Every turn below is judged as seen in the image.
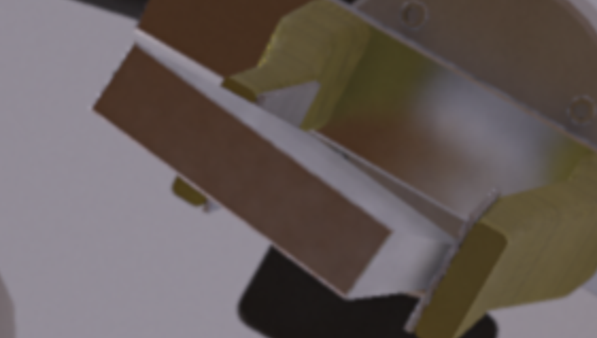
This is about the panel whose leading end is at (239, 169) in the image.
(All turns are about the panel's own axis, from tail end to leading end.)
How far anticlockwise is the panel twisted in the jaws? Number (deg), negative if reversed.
-6
